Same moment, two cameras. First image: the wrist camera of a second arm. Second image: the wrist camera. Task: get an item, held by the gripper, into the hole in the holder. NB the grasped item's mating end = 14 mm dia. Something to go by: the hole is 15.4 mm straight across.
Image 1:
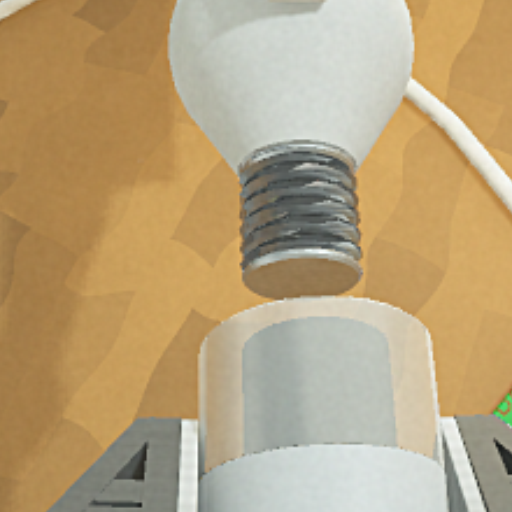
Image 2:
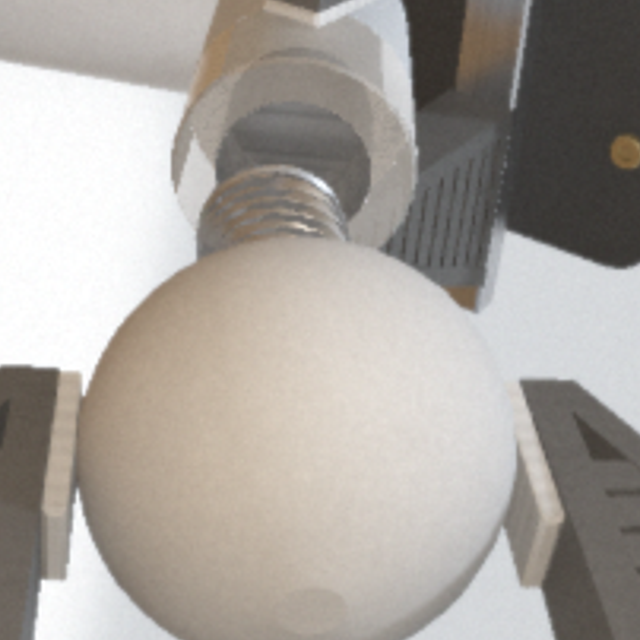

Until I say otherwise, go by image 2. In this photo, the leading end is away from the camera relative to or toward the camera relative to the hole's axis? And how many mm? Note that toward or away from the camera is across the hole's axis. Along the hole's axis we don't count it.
1 mm away
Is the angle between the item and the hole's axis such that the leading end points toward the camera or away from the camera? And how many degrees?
0 degrees
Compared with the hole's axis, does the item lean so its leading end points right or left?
Left
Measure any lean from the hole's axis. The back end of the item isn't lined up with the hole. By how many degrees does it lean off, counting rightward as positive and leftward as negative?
+8°
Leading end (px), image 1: [302, 280]
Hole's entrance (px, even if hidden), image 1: [315, 350]
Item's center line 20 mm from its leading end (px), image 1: [295, 127]
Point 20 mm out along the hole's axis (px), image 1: [307, 195]
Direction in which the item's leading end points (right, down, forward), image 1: [0.00, 0.88, -0.48]
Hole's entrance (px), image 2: [292, 173]
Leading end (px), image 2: [270, 226]
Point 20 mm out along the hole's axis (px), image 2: [278, 281]
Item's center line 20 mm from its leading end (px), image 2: [285, 354]
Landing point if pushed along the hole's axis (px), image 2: [277, 180]
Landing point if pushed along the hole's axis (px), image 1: [305, 356]
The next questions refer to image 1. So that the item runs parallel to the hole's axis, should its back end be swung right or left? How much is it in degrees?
0 degrees
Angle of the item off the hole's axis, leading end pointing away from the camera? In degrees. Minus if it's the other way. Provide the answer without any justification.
8
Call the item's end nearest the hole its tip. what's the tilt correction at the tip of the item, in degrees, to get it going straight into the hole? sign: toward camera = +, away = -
+8°
